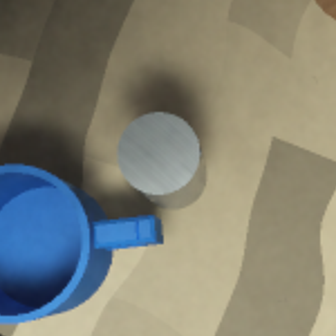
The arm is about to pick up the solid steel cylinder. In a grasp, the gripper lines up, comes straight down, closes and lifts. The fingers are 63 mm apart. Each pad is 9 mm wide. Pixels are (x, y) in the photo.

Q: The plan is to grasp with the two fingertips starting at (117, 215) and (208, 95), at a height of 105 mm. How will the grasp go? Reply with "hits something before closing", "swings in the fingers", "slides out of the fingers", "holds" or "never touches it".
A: never touches it
